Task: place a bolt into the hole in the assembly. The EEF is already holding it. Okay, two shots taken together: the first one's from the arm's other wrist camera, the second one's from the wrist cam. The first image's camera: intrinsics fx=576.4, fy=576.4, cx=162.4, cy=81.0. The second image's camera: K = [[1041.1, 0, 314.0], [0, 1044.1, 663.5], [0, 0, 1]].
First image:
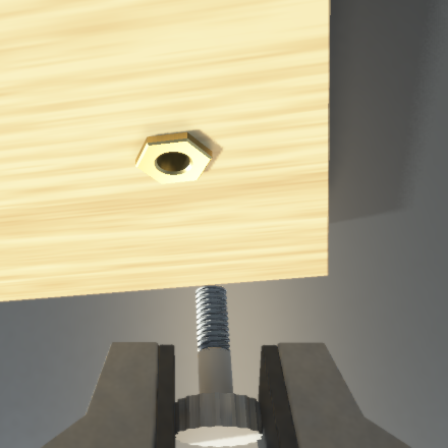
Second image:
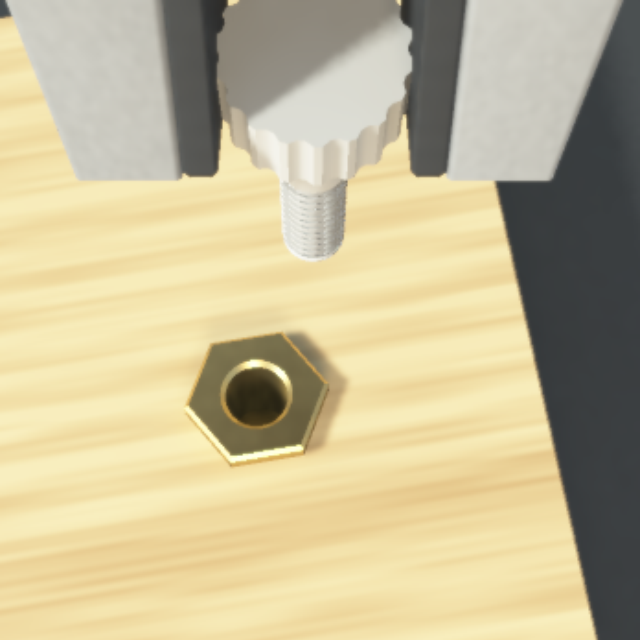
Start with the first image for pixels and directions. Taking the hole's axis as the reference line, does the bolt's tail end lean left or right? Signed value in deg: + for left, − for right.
0
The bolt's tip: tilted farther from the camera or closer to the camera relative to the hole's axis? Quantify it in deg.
2 degrees closer
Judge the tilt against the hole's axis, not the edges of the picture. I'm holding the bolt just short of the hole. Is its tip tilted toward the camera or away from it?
Toward the camera.
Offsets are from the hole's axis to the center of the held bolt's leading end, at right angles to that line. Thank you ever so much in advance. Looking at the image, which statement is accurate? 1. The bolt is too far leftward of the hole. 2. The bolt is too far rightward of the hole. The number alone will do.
2
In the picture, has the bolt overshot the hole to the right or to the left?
It has overshot to the right.
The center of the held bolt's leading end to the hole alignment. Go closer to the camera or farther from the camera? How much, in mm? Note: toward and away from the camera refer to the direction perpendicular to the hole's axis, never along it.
2 mm farther
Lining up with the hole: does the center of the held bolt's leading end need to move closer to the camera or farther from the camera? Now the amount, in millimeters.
2 mm farther
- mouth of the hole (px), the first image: [173, 163]
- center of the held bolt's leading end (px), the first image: [211, 290]
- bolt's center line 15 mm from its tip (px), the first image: [216, 395]
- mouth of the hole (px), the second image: [256, 394]
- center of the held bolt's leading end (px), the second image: [313, 233]
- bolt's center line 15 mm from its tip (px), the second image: [313, 108]
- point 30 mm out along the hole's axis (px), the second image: [234, 227]
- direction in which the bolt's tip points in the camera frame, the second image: [0.00, 0.12, 0.99]
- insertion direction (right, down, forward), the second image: [0.00, 0.16, 0.99]
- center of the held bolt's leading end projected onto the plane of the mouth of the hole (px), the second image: [313, 378]
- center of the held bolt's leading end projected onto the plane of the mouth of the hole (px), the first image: [204, 157]
